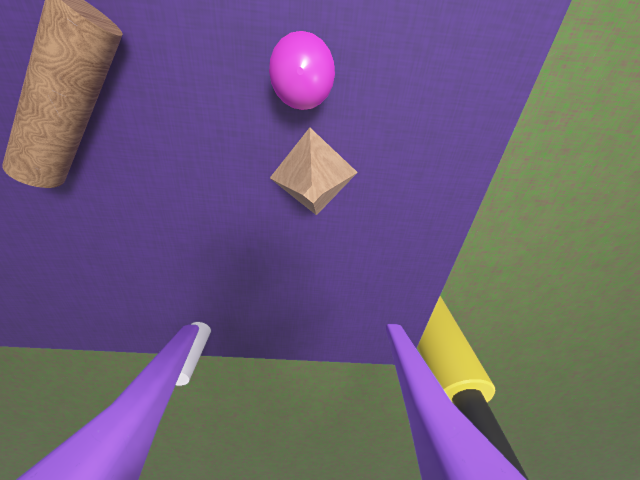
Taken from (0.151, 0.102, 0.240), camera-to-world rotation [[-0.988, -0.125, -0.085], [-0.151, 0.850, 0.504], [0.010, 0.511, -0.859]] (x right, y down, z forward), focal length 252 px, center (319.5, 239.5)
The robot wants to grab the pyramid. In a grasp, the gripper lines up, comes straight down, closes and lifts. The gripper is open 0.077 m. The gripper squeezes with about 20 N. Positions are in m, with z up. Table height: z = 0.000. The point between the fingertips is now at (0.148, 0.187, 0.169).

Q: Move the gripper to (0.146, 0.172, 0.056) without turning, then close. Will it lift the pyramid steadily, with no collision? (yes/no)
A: no

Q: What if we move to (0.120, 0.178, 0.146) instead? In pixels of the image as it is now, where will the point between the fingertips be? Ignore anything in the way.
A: (358, 282)

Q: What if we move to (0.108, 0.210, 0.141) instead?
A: (364, 322)
